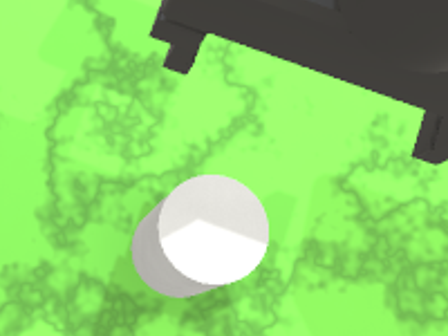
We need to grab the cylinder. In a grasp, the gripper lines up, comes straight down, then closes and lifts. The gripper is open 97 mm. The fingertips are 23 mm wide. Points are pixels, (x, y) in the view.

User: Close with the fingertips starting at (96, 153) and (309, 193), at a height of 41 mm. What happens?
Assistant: It slips out as the fingers close.
